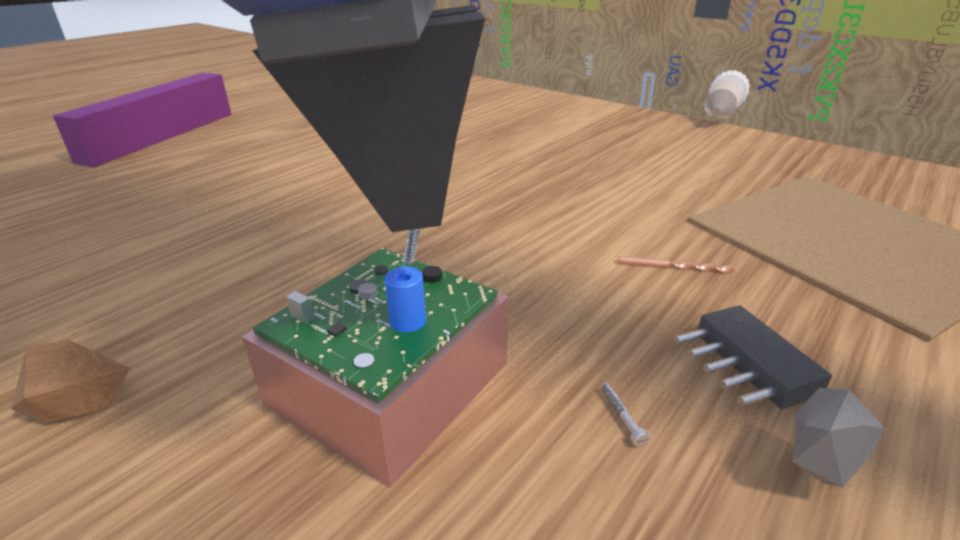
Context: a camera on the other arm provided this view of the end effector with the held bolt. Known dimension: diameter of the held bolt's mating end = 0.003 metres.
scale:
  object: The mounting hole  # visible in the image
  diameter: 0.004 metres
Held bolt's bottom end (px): (408, 260)
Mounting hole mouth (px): (403, 276)
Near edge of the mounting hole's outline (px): (403, 279)
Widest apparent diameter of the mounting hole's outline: 14 px
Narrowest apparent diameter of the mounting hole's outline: 8 px
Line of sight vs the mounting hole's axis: 57°
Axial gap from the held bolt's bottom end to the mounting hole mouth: 5 mm
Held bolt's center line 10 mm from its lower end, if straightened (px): (405, 228)
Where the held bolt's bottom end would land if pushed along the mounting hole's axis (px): (409, 274)

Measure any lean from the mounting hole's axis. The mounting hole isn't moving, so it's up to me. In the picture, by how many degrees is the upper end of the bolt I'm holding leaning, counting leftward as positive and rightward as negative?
-13°

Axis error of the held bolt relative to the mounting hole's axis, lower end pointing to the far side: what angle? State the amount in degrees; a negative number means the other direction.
12

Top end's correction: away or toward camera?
away
